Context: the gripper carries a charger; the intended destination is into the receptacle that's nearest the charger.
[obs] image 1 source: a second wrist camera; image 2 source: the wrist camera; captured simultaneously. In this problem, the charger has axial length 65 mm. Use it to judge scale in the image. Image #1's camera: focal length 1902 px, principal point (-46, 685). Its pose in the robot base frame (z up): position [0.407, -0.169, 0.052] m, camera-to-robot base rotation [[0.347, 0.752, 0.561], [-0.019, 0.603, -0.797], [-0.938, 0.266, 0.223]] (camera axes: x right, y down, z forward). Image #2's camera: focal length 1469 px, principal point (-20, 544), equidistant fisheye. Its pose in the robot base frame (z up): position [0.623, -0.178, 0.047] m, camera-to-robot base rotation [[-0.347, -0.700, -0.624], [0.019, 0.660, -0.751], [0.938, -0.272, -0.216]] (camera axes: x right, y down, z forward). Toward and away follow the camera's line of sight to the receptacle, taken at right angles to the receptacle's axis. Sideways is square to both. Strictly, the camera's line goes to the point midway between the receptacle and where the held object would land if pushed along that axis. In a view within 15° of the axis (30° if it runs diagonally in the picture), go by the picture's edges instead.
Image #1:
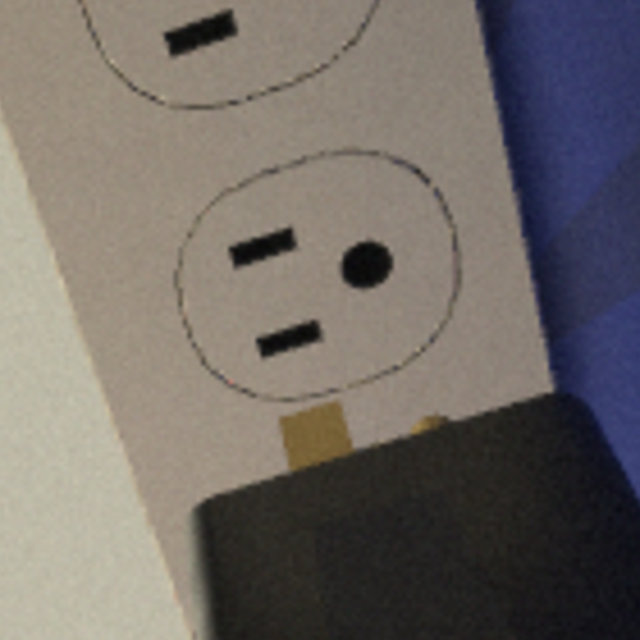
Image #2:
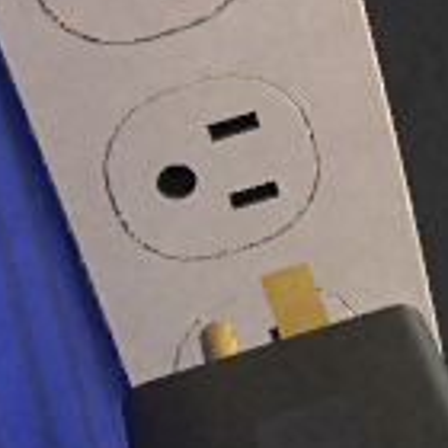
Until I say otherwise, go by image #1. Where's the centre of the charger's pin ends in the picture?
(375, 451)

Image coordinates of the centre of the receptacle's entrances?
(318, 280)

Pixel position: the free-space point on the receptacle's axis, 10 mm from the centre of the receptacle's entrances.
(329, 318)

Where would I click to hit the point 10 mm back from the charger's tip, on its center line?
(389, 498)

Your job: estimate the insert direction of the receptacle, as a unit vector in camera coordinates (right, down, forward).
[0.02, -0.60, 0.80]

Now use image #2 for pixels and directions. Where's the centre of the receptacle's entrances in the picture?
(212, 171)

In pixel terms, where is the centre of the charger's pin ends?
(258, 320)

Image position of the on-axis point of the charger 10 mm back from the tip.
(272, 366)

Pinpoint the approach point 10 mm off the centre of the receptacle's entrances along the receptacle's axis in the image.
(222, 201)

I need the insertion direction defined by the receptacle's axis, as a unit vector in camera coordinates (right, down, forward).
[-0.02, -0.66, 0.75]

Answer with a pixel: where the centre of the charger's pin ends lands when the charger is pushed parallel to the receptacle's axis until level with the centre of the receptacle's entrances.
(211, 175)

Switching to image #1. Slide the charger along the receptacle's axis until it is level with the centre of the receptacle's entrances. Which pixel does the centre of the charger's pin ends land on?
(320, 274)

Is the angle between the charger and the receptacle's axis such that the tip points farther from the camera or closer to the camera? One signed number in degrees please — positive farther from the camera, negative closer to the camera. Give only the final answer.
3.0

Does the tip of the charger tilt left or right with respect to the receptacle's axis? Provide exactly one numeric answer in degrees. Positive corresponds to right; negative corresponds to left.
0.3

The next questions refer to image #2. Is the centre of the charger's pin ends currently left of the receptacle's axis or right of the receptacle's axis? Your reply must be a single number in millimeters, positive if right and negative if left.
-0.4
